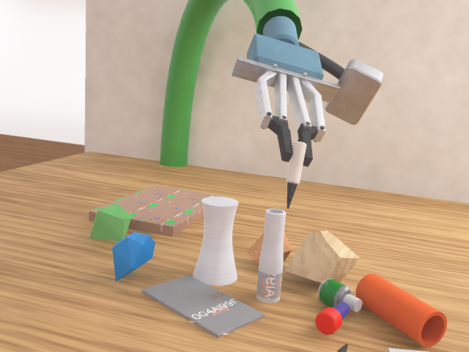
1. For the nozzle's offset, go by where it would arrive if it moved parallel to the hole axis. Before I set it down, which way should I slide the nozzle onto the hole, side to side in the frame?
Left
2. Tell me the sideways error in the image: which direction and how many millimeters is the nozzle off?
Right, 10 mm
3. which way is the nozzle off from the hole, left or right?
right
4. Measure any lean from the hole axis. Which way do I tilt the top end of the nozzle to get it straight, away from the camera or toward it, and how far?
Toward the camera, 19 degrees
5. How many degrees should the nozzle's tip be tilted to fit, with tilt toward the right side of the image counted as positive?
5°
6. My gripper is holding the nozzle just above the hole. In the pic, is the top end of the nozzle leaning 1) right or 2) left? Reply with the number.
1
